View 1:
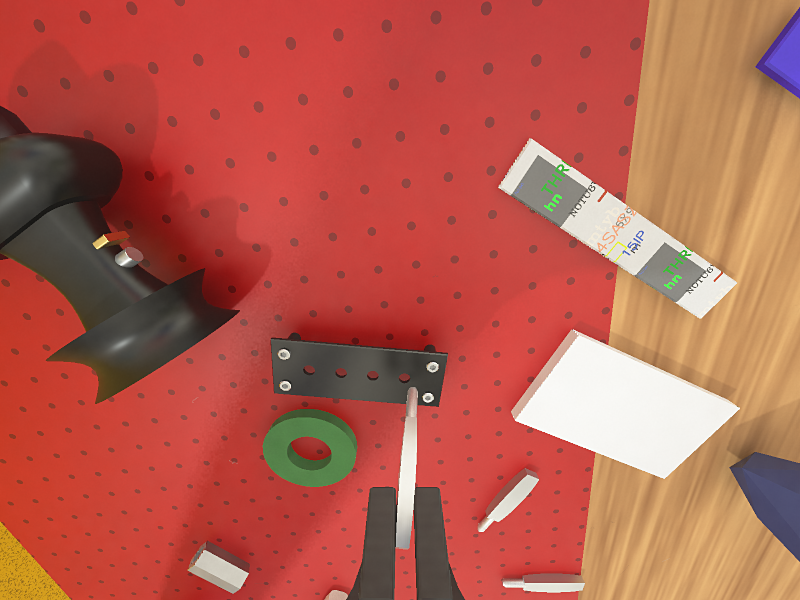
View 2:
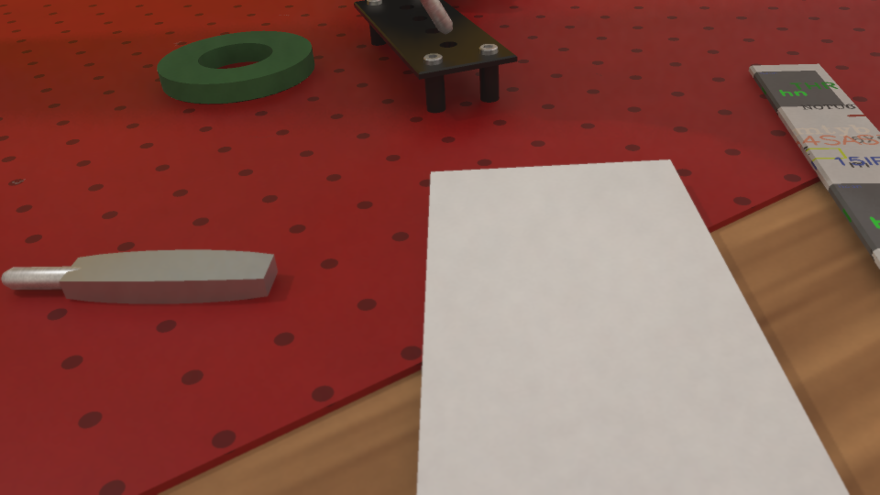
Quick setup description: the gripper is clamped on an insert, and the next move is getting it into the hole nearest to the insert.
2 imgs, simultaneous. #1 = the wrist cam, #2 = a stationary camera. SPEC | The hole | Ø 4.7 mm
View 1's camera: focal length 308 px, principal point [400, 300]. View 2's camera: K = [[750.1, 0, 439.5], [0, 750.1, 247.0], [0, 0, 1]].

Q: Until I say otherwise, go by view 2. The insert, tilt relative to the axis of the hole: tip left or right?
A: Right

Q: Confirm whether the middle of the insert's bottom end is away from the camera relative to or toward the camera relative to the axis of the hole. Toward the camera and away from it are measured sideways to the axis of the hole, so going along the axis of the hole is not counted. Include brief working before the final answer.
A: View 2: tip at [448, 31], hole at [448, 44]
View 1: tip at [413, 388], hole at [404, 378]
Let g be the gap along the axis, d the offset away from view 2's camera, and s the offset to the right in view 2
s ≈ 0.2 mm
In view 2 it looks 3.3 mm out along the axis: 0.95 g + 0.32 d = 3.3
In view 1 it looks 3.3 mm across the axis (right is positive): -0.91 d + 0.41 s = 3.3
Solving: g = 4.7 mm, d = -3.5 mm
=> Toward

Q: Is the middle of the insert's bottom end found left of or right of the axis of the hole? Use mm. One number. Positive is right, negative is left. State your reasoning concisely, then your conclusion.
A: Tip at [448, 31], hole at [448, 44]
Gap along the axis ≈ 4.7 mm
Pushed straight in, it lands at [449, 49]
Its miss has a component of 0.7 px right
Scale that way ≈ 3.85 px/mm
Offset = 0.7 / 3.85 = 0.2 mm
=> 0.2

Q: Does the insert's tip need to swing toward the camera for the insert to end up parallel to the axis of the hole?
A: Yes

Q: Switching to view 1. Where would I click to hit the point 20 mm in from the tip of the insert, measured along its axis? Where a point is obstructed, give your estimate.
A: [409, 441]

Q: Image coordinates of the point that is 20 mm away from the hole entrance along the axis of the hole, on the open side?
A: [404, 413]

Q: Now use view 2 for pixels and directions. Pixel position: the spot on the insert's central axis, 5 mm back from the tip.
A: [438, 14]

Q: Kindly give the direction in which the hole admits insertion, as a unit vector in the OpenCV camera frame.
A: [0.06, 0.83, 0.55]

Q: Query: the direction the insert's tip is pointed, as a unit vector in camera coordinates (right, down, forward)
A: [0.51, 0.65, 0.56]

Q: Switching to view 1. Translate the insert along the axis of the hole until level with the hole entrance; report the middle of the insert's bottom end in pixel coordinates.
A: [412, 381]

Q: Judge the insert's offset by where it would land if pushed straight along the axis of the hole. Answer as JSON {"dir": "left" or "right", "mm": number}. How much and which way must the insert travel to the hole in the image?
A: {"dir": "left", "mm": 3.3}
